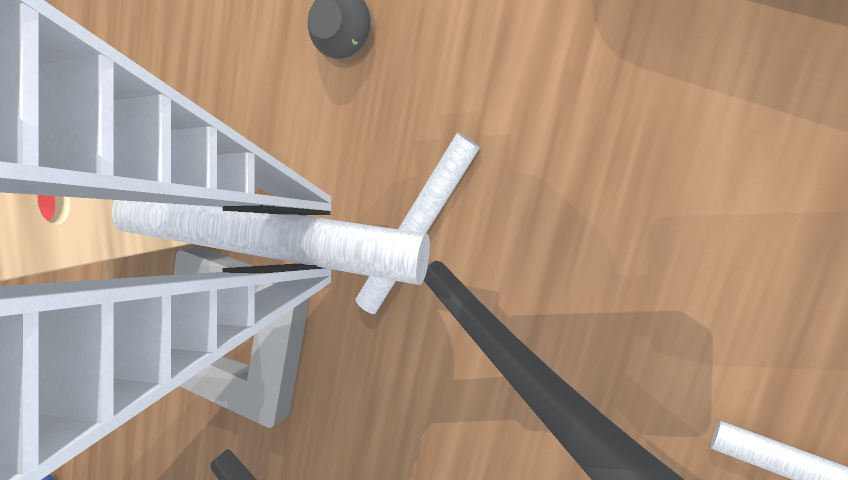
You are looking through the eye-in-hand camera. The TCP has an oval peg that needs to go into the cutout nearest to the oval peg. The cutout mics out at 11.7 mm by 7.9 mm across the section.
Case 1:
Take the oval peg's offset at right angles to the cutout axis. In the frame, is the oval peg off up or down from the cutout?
down
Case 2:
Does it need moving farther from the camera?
No.
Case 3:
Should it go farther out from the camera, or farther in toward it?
Farther in toward the camera, 2 mm.
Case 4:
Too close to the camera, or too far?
Too far.
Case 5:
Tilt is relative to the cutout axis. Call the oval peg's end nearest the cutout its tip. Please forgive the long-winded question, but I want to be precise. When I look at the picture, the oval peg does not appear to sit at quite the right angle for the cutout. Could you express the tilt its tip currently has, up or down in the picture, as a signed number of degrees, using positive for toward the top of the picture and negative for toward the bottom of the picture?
+8°
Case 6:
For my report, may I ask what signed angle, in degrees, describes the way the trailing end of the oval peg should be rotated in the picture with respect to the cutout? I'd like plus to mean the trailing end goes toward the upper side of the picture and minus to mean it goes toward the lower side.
+8°
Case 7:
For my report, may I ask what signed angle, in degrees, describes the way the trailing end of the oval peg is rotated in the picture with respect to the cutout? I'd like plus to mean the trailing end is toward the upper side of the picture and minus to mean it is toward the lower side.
-8°
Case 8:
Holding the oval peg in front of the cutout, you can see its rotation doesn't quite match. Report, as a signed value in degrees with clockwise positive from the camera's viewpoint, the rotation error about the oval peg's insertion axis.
+8 degrees
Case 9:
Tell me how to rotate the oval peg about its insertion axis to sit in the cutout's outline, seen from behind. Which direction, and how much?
Counterclockwise, 8 degrees
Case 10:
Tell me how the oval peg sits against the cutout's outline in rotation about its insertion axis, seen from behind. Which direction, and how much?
Clockwise, 8 degrees
